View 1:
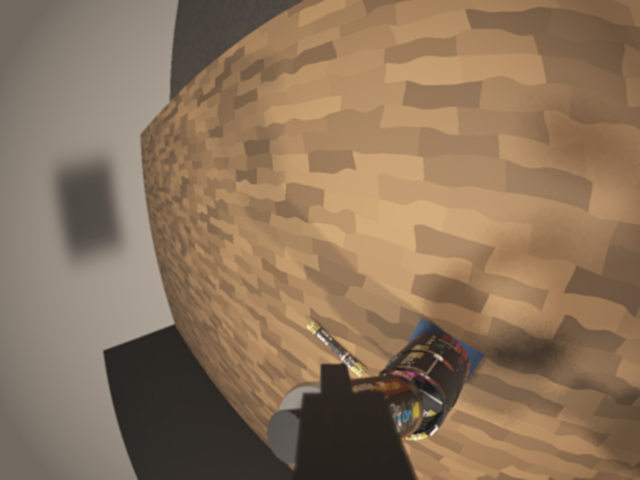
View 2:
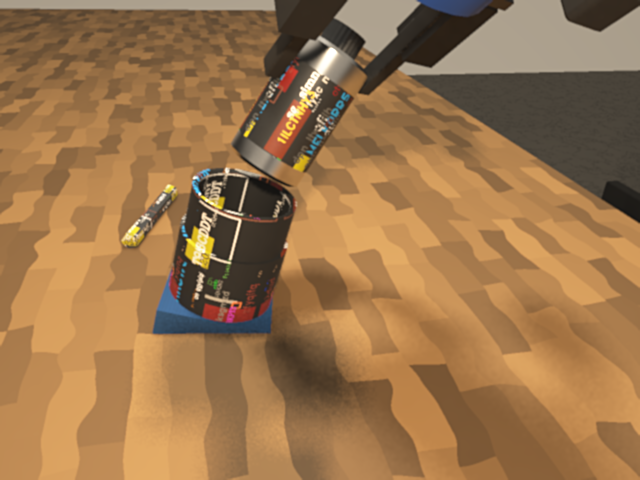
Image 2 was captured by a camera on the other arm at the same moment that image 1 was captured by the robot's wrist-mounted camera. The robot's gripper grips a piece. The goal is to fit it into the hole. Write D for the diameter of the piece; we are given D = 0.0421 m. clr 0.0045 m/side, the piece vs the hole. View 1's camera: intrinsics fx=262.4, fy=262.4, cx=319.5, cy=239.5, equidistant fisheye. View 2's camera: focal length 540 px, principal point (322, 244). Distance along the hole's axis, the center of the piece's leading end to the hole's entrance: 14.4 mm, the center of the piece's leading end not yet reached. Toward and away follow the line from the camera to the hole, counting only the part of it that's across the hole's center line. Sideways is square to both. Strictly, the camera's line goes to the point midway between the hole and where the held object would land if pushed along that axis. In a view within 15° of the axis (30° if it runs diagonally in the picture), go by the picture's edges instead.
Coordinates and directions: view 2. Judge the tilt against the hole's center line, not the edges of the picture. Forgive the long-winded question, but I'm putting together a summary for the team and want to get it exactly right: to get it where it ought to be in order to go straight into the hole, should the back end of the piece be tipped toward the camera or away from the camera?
Toward
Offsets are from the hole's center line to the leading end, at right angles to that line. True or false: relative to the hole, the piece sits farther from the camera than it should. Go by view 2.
True
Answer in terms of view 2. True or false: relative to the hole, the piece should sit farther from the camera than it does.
False
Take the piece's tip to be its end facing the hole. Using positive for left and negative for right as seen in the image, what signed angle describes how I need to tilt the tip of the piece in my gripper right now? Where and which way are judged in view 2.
-17°
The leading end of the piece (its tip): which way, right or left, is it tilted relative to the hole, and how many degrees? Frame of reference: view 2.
Left, 17°
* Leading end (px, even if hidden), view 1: (391, 407)
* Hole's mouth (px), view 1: (403, 406)
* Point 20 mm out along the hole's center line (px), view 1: (389, 422)
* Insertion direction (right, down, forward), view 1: [0.65, 0.00, 0.76]
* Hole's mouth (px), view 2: (245, 191)
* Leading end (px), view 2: (262, 167)
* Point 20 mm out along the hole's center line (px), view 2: (254, 158)
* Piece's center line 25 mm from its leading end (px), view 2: (287, 127)
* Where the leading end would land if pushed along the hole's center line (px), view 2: (256, 190)
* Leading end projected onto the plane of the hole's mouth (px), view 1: (401, 396)
